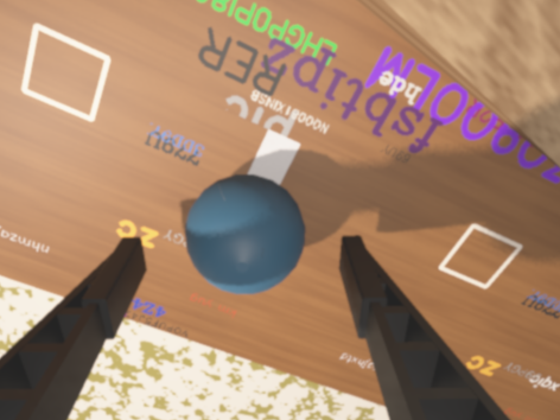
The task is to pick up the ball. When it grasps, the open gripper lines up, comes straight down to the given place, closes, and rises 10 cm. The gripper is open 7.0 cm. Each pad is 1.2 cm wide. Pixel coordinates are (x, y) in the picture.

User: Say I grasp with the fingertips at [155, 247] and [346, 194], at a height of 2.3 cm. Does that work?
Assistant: Yes.
